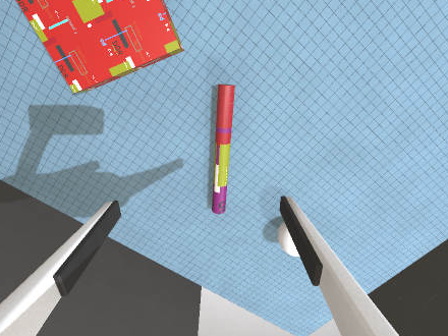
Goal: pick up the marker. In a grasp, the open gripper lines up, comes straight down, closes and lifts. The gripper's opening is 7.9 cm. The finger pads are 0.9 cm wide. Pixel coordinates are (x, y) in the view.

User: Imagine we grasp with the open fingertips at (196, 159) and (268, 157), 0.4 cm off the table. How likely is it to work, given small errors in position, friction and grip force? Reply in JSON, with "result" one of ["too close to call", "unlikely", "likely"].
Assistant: {"result": "likely"}
